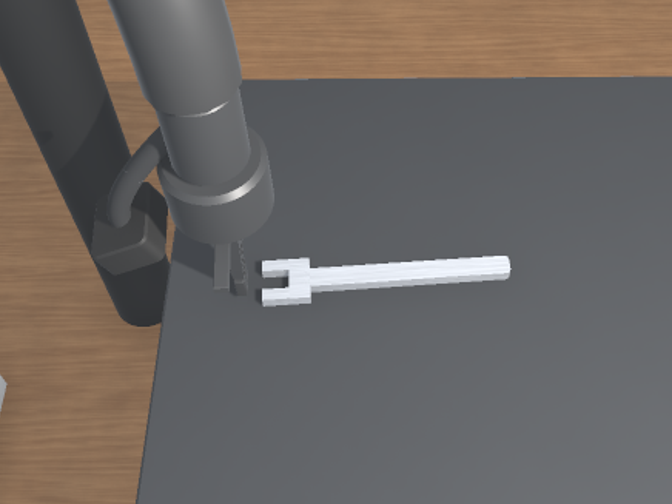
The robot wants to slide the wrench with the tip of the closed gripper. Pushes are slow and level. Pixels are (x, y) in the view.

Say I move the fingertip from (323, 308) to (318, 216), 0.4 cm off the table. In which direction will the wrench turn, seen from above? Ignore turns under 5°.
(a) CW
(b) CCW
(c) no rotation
a
